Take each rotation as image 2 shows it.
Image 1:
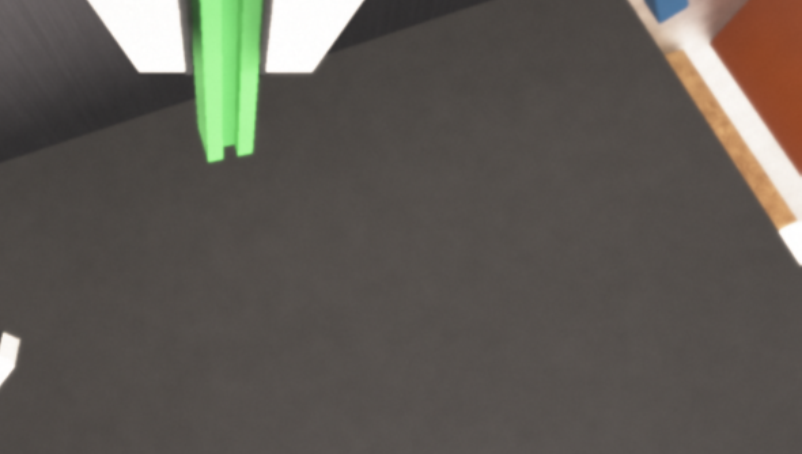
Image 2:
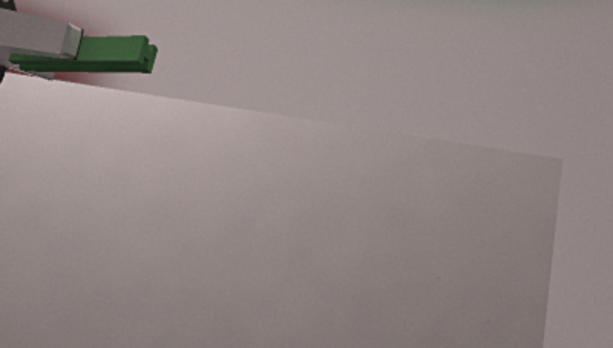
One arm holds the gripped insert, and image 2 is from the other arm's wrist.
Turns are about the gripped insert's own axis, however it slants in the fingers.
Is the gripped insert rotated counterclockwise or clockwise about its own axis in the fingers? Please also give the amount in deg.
clockwise, 14°
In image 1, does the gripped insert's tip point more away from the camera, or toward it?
away
